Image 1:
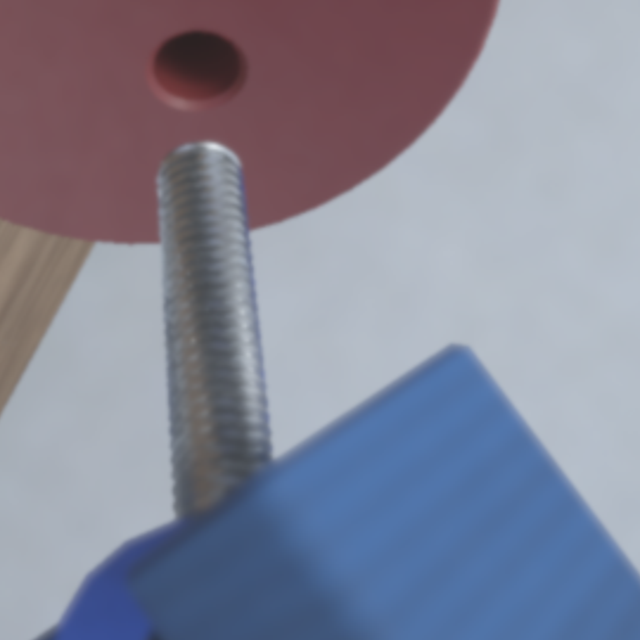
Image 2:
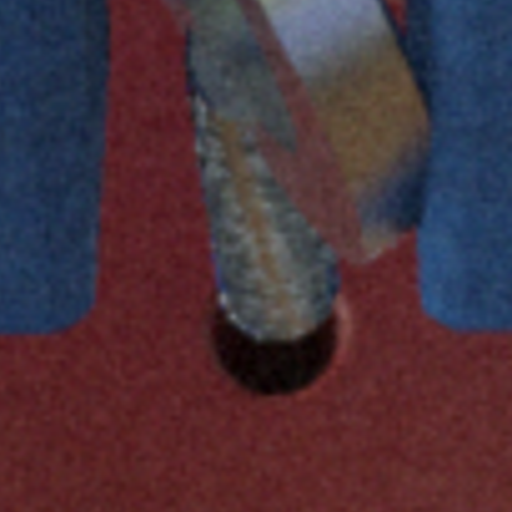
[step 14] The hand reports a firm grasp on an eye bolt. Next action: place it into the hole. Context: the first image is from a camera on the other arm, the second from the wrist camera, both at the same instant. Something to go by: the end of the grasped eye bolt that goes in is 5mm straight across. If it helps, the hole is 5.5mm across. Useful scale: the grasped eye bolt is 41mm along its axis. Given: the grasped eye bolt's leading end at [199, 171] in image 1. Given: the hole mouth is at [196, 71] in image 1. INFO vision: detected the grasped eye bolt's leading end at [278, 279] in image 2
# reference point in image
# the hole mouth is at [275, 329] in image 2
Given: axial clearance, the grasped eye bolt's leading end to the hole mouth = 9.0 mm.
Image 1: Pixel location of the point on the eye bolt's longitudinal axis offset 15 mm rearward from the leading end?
[215, 371]
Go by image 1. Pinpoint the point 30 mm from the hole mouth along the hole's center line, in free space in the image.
[212, 471]
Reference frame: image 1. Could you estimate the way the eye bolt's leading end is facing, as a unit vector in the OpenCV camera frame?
[-0.03, -0.75, 0.66]
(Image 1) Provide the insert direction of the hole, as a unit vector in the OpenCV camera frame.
[0.00, -0.76, 0.66]
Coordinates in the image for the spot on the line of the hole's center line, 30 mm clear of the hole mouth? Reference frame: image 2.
[280, 122]
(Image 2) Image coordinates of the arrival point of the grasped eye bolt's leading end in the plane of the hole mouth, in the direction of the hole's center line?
[277, 329]
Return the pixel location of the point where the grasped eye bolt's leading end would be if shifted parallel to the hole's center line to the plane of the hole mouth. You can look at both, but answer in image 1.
[195, 71]
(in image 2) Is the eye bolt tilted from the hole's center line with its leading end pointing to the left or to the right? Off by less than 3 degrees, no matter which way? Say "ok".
ok
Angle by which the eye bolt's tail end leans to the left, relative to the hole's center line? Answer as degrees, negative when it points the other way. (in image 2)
+1
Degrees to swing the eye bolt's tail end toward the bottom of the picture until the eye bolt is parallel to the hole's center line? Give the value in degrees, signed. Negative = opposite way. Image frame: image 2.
+1
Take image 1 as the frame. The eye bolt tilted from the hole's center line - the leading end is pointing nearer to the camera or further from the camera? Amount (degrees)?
0 degrees
